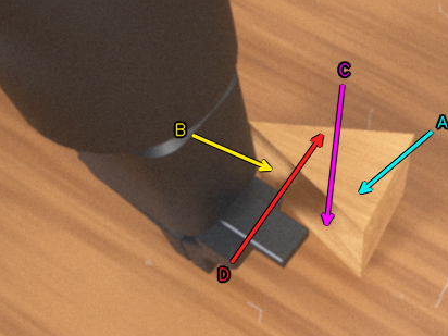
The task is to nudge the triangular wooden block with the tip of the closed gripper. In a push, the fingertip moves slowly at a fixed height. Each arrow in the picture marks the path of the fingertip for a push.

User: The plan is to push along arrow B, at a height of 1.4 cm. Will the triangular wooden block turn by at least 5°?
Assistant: No
